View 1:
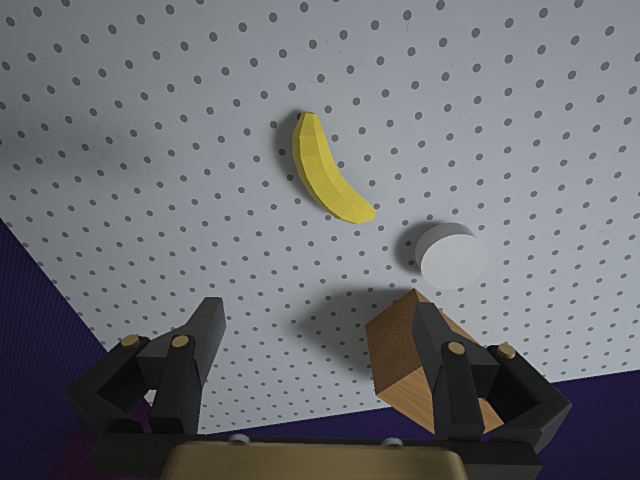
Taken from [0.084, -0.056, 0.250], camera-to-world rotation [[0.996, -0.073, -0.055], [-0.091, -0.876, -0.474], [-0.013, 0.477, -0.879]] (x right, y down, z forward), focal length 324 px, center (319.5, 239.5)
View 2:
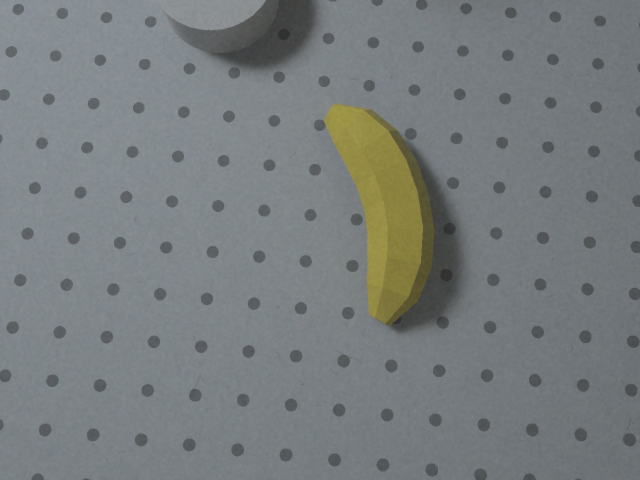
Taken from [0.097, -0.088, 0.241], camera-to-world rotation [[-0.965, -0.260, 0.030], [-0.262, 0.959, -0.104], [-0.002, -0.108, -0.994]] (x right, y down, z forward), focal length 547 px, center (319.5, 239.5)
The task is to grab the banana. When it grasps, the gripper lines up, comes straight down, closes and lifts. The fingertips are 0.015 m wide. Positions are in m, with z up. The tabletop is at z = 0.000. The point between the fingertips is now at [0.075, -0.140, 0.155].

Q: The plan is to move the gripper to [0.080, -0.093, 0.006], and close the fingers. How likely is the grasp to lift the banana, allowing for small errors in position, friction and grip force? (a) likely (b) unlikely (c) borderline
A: c

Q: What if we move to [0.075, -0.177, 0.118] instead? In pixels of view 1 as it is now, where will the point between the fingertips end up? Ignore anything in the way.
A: [326, 320]

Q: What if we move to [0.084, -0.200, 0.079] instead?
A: [342, 305]

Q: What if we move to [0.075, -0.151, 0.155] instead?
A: [321, 336]

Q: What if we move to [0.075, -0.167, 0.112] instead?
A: [325, 299]

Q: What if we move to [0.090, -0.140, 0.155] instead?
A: [357, 312]

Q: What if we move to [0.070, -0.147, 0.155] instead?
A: [306, 329]

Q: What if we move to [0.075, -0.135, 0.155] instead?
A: [317, 305]

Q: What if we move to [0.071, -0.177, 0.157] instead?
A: [317, 384]
